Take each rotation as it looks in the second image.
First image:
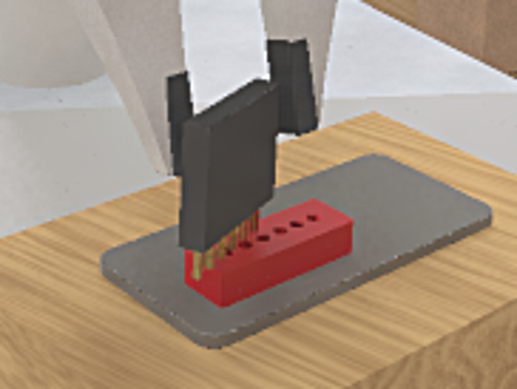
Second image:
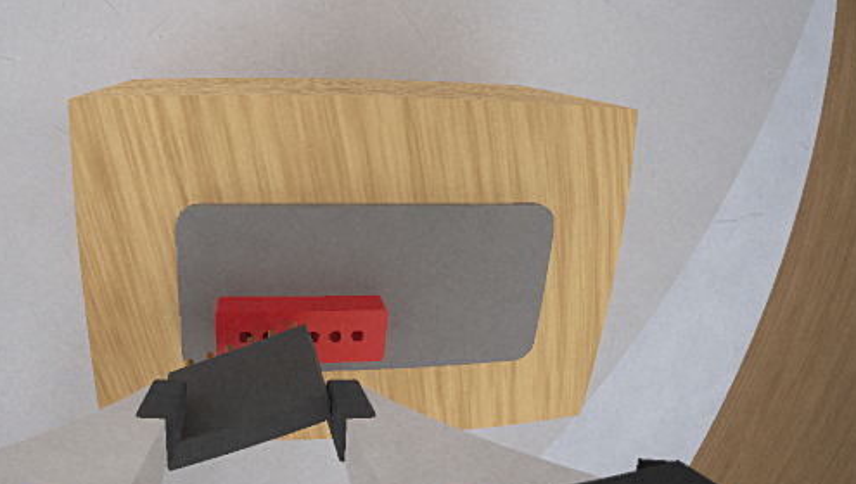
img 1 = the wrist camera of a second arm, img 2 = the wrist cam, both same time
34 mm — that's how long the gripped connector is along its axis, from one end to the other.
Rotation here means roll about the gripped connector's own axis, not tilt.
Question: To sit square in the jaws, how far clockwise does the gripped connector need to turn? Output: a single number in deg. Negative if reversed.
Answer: 22

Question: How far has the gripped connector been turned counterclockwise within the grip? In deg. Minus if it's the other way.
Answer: 22

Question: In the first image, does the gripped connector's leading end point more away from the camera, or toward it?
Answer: Away
